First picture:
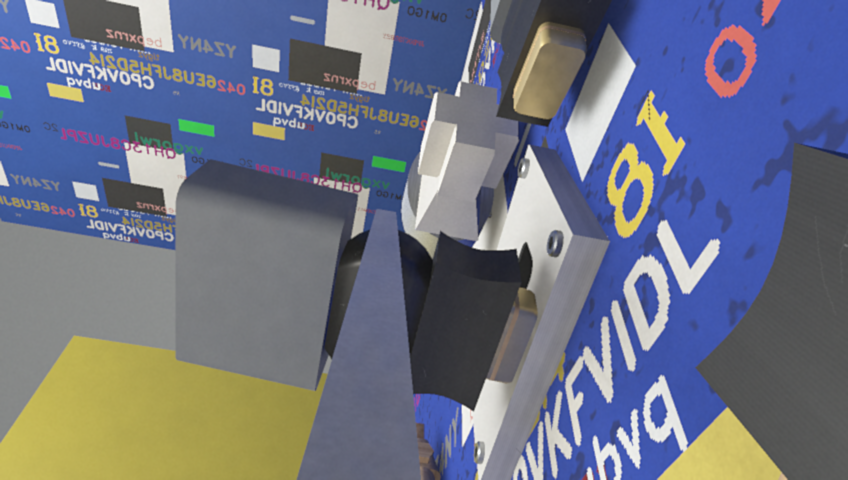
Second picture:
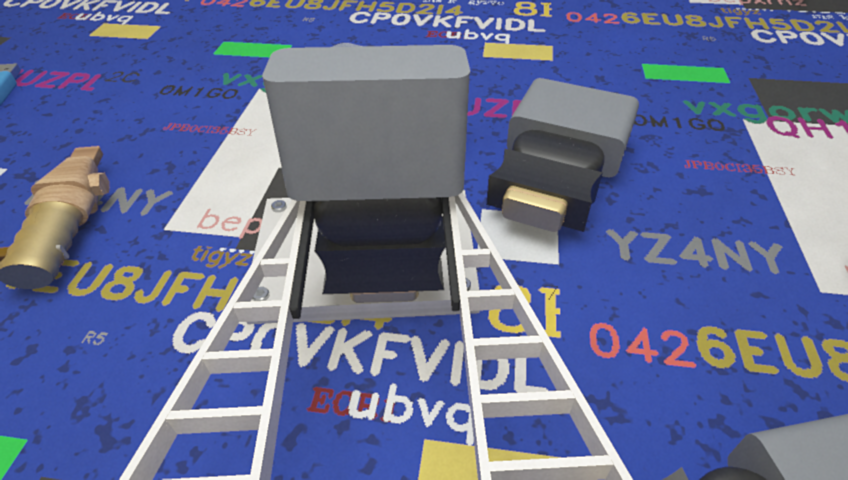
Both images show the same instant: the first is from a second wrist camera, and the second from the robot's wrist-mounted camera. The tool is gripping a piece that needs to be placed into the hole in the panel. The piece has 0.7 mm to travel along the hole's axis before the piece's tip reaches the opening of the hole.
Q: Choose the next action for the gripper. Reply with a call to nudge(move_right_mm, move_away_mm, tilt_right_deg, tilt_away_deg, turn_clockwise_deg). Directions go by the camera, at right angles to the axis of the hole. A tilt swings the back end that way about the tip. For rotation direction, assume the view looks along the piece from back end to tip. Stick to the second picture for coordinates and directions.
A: nudge(2.4, 17.9, -1, -5, 0)
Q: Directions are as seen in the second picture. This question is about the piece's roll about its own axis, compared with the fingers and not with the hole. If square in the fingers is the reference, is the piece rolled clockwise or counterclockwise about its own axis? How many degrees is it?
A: 0°
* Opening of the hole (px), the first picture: [515, 292]
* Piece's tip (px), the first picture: [522, 338]
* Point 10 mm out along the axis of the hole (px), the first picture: [479, 286]
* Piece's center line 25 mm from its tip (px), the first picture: [420, 314]
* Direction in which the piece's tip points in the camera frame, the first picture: [0.97, 0.23, 0.03]
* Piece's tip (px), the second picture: [384, 290]
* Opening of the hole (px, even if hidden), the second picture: [387, 252]
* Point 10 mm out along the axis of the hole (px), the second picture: [385, 232]
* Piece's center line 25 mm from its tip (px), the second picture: [380, 233]
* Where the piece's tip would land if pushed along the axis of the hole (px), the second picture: [385, 291]
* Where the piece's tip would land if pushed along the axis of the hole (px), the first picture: [525, 338]
